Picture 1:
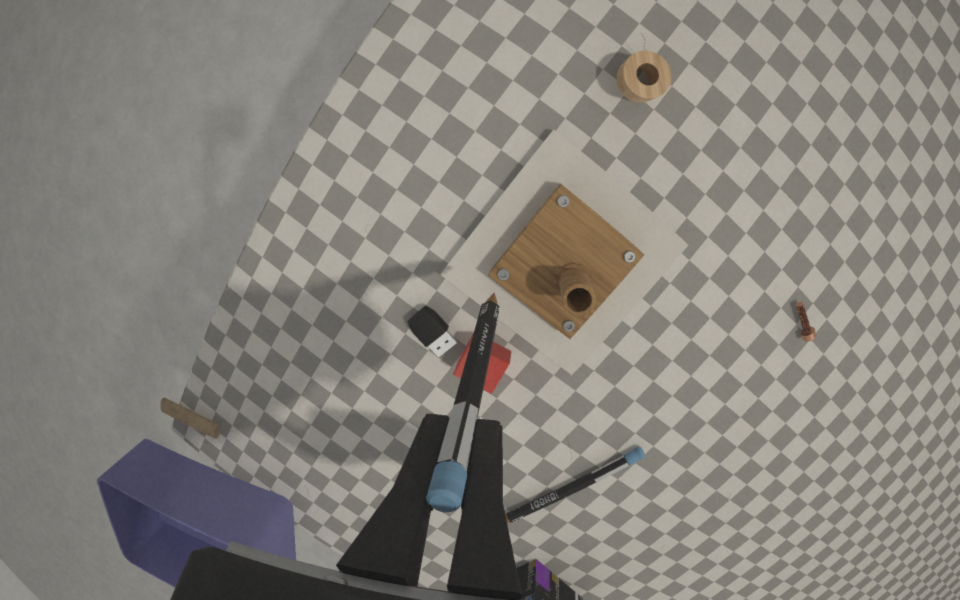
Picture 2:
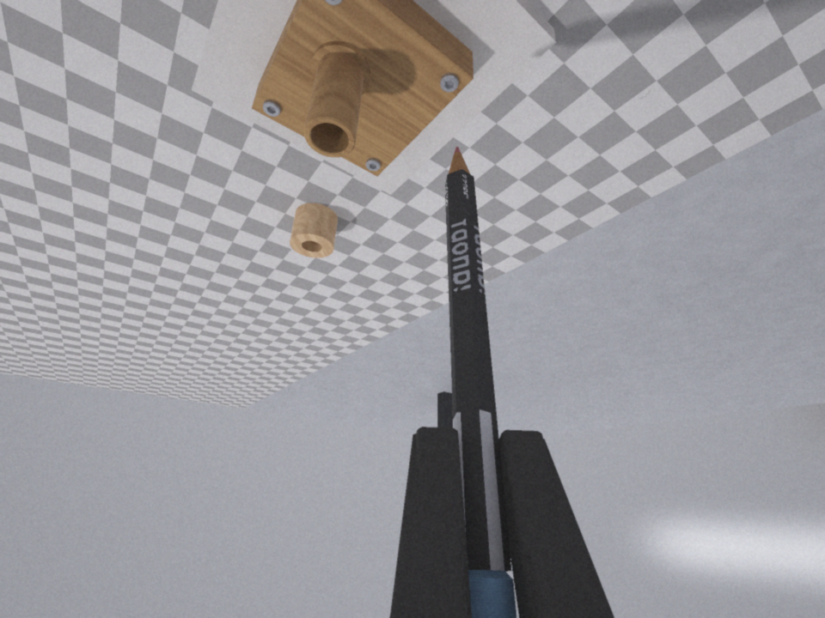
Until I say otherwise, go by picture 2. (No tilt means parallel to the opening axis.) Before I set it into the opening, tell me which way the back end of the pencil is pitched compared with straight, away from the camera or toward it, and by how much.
Toward the camera by 9°
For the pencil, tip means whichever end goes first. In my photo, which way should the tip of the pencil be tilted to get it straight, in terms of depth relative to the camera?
Toward the camera
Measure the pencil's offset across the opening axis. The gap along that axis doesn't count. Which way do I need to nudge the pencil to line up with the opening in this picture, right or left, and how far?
Left, 36 mm
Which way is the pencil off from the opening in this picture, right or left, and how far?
Right, 36 mm
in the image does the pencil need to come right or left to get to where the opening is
left
